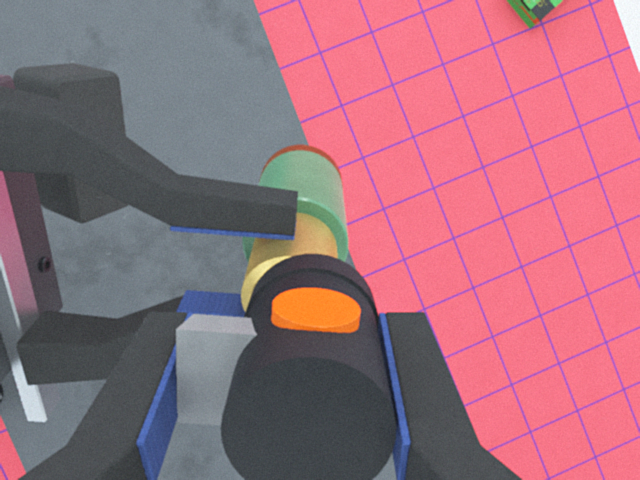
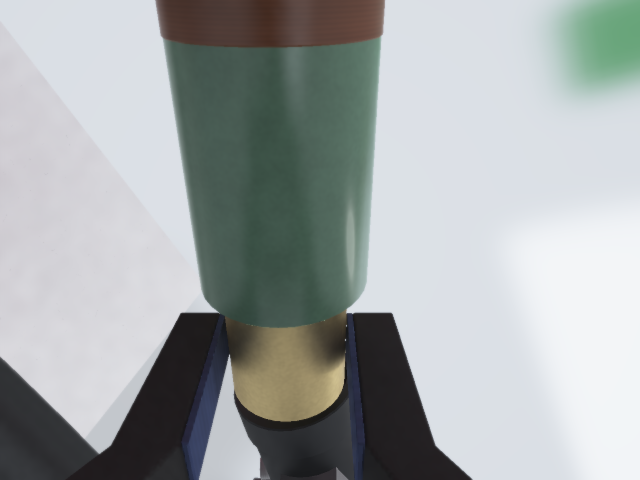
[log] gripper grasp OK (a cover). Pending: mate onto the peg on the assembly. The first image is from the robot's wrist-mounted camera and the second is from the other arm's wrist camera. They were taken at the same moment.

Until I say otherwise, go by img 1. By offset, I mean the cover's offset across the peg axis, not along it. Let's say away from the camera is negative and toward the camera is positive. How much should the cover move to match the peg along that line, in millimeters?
-0.7 mm
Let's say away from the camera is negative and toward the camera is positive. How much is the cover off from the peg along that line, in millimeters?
+0.7 mm
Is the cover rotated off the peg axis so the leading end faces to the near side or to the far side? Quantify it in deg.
Far side, 11°
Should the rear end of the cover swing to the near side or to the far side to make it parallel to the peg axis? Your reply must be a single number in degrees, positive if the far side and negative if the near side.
11
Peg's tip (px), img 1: (290, 304)
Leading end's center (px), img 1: (312, 312)
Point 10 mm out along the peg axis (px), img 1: (287, 331)
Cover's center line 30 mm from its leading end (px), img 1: (309, 394)
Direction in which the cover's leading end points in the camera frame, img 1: [0.00, -0.30, 0.95]
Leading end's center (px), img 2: (294, 377)
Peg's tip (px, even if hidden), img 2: (289, 382)
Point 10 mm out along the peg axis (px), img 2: (290, 414)
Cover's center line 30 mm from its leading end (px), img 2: (319, 460)
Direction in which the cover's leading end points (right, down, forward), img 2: [-0.19, -0.86, -0.47]
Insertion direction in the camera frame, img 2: [0.00, -0.87, -0.49]
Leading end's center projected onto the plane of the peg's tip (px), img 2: (294, 365)
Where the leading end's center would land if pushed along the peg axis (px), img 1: (312, 302)
